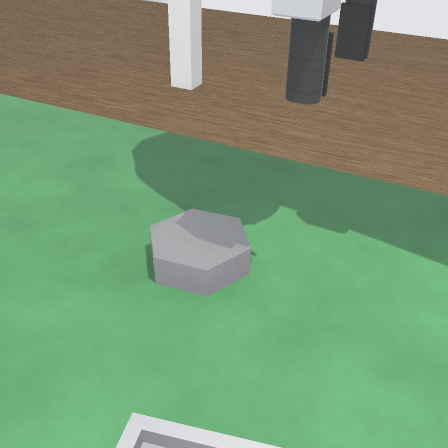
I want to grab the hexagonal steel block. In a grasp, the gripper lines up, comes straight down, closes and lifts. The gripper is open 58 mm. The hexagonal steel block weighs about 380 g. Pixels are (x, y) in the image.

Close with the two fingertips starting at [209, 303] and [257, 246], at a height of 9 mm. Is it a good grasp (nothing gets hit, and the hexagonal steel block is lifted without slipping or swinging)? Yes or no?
No
